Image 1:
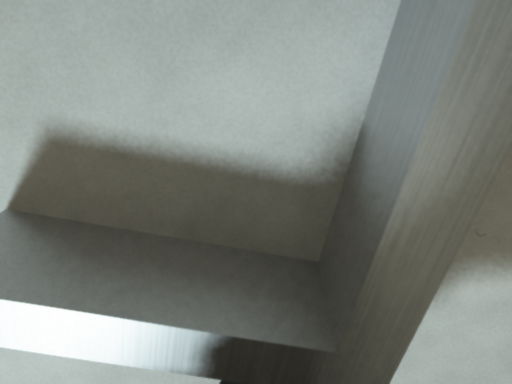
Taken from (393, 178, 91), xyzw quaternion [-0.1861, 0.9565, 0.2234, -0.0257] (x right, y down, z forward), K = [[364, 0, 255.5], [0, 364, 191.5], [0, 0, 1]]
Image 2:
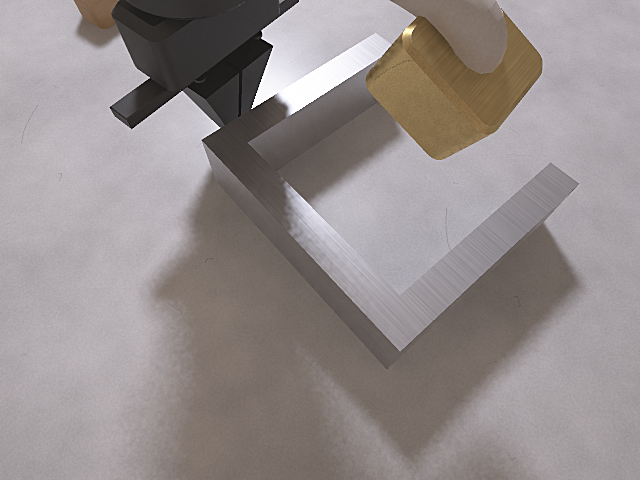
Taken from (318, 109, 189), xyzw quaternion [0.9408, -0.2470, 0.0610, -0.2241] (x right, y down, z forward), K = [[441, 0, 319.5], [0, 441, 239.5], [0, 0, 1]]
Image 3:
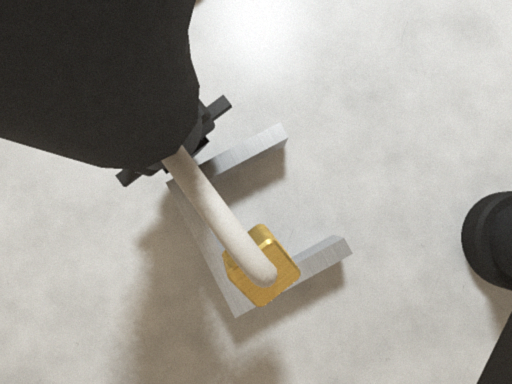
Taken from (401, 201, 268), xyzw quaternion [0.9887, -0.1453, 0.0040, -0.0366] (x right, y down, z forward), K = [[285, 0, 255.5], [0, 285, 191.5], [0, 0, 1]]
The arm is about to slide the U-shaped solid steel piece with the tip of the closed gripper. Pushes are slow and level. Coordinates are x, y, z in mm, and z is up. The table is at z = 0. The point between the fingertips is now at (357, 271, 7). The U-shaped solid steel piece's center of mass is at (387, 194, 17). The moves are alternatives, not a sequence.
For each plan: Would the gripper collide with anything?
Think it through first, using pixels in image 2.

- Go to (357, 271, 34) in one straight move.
Path of the gripper's tip: (232, 125) to (222, 86)
Height above the table: 7 mm to 34 mm
Nothing is in the way.
Answer: No.

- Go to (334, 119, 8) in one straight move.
Path of the gripper's tip: (232, 125) to (341, 415)
Height above the table: 7 mm to 8 mm
After 7 mm, a finger hits the U-shaped solid steel piece at (222, 127).
Answer: Yes.

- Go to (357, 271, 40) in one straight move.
Path of the gripper's tip: (232, 125) to (220, 76)
Height above the table: 7 mm to 40 mm
Nothing is in the way.
Answer: No.
